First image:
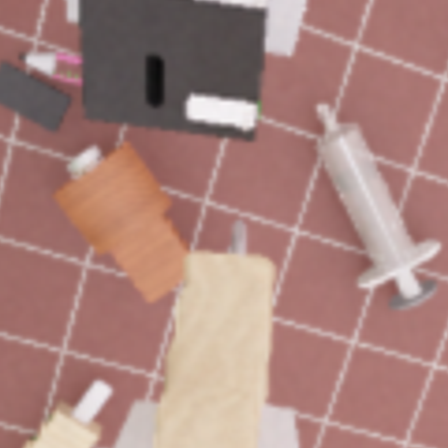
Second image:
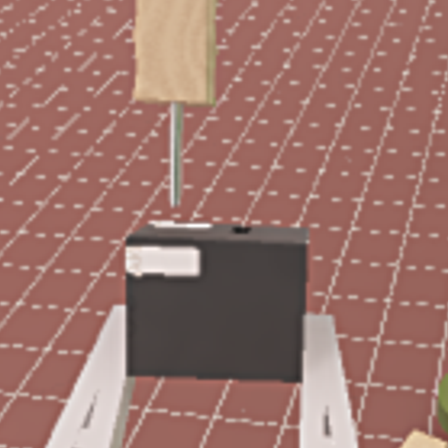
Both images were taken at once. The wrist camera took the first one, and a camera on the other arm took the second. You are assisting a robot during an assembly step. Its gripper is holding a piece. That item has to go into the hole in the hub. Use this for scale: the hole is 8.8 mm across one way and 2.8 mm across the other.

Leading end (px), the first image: (239, 234)
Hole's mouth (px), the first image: (154, 81)
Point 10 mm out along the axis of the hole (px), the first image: (144, 116)
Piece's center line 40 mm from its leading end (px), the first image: (215, 410)
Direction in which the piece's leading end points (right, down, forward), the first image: [-0.01, -0.73, 0.69]
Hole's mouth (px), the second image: (241, 230)
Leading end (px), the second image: (175, 205)
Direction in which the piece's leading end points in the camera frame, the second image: [-0.05, 0.98, 0.18]
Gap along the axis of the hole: 1.1 mm
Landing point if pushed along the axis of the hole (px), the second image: (175, 211)
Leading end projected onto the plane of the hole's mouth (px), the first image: (240, 230)
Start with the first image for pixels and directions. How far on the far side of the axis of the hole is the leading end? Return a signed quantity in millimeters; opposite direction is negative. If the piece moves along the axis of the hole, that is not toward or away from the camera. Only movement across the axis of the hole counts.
23.0
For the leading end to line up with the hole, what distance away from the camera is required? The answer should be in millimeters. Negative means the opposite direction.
-23.0
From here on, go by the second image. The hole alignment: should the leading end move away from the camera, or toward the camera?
Toward
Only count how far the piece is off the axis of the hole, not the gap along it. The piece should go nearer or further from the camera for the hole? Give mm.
Nearer, 26.6 mm.
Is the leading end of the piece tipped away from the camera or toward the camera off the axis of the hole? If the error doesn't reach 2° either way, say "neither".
neither
